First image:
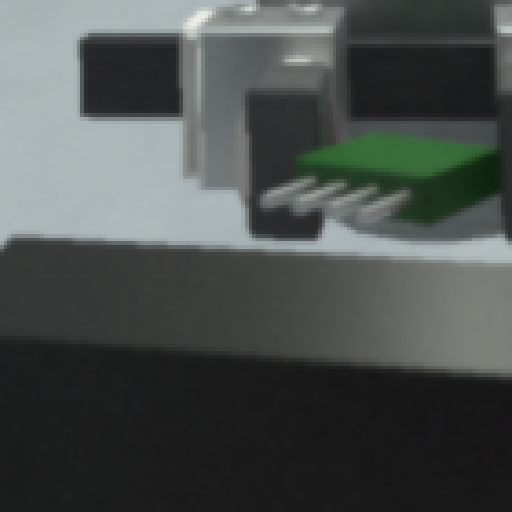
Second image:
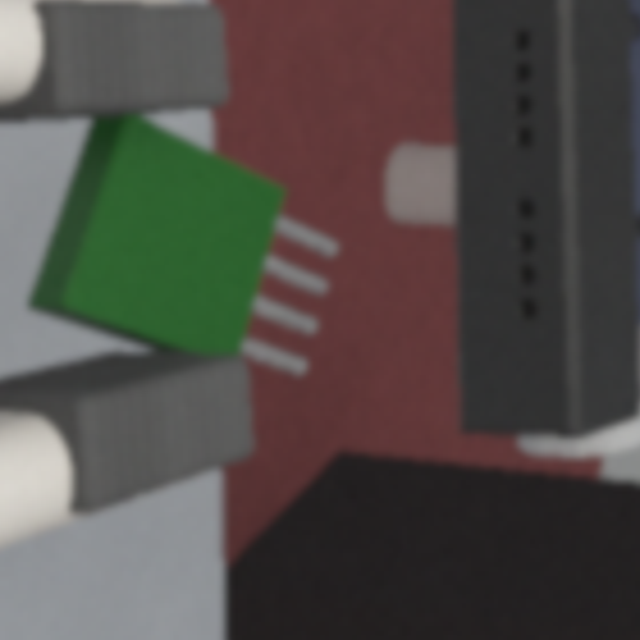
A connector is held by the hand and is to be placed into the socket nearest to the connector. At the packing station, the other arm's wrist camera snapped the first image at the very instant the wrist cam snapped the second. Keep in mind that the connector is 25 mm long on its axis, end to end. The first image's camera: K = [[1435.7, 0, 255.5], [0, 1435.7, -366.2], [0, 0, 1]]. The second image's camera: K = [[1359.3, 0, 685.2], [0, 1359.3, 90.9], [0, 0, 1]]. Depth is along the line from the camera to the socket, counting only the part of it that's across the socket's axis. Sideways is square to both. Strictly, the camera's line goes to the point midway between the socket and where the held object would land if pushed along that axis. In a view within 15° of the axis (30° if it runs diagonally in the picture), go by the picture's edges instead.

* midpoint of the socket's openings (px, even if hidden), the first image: (265, 323)
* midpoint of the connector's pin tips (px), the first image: (312, 209)
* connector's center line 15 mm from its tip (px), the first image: (392, 178)
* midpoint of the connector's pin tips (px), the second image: (316, 306)
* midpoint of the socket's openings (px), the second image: (525, 258)
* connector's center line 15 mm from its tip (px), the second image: (182, 250)
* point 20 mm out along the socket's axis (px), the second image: (418, 267)
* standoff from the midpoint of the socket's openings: 30.3 mm
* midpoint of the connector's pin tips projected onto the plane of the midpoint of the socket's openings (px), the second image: (496, 286)
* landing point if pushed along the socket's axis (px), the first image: (228, 371)
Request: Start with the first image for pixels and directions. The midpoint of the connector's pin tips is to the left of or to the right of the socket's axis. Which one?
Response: left
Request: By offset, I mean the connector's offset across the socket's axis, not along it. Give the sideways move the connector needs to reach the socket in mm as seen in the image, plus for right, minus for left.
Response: +0.8 mm
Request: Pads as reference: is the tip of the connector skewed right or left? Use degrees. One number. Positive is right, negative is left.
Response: -26
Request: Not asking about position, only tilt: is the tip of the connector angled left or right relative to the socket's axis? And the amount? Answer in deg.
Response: left, 22°
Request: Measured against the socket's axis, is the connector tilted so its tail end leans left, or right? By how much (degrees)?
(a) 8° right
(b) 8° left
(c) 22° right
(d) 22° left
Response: c
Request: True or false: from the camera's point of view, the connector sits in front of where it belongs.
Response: False
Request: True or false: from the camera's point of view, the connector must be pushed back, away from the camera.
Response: False
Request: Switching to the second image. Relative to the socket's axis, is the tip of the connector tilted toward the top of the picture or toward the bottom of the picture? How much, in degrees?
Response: down, 21°
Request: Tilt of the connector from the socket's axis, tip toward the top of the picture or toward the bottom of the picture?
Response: down
